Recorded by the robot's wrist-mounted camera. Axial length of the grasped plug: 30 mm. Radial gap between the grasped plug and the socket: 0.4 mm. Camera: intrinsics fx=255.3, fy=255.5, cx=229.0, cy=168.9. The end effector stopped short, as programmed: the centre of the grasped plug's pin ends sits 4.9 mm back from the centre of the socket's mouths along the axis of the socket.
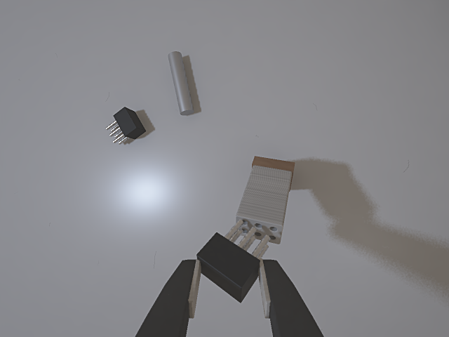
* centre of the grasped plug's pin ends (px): [253, 233]
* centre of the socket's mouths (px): [258, 230]
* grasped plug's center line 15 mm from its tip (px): [237, 255]
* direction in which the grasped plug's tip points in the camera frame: [0.59, -0.56, 0.58]
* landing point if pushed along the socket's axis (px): [255, 225]
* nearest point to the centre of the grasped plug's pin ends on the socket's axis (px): [256, 238]
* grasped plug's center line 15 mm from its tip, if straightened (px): [246, 259]
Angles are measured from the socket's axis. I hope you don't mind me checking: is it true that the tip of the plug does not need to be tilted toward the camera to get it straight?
Yes
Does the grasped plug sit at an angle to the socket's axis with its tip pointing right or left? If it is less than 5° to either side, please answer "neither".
right
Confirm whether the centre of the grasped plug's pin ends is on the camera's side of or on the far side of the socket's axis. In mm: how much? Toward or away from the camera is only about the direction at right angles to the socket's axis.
camera's side, 3.6 mm
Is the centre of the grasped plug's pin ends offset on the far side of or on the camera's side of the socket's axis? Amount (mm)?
camera's side, 3.6 mm
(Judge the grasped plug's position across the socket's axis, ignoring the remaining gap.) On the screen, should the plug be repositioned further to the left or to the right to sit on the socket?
It should be repositioned further to the right.
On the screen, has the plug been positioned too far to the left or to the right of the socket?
It has been positioned too far to the left.
